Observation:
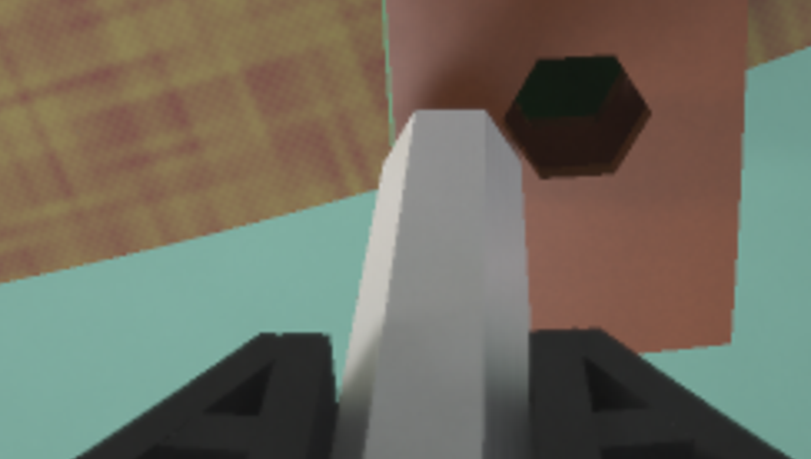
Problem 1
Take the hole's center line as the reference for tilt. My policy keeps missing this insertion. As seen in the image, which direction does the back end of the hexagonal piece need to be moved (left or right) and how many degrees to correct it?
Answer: Right, 2.6 degrees

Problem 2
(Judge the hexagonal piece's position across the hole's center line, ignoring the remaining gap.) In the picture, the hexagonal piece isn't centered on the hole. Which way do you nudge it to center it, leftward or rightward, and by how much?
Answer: Rightward, 14.1 mm

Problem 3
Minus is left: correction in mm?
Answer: 14.1 mm

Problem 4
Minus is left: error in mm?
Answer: -14.1 mm
